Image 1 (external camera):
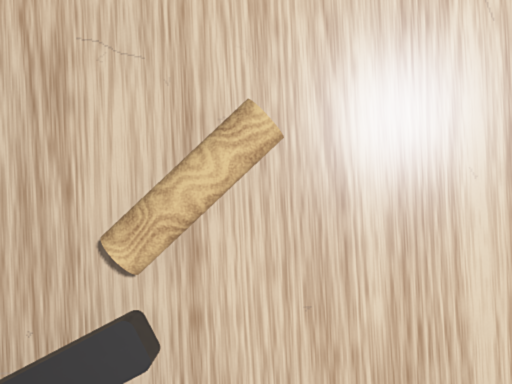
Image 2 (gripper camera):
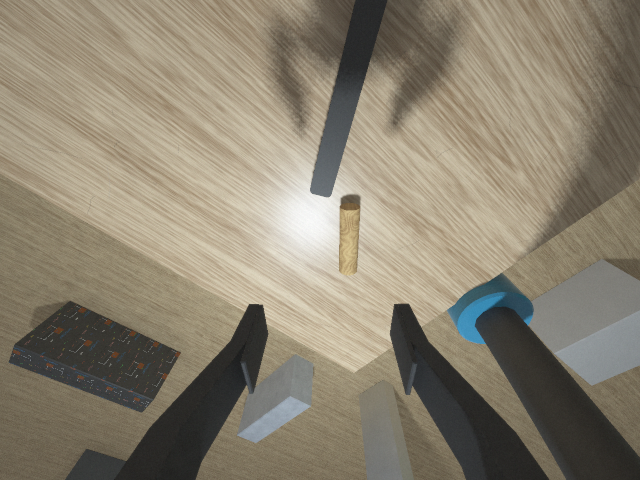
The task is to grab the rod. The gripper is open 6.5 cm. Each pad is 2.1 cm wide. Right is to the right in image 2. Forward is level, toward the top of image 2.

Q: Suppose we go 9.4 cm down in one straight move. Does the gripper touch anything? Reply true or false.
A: false
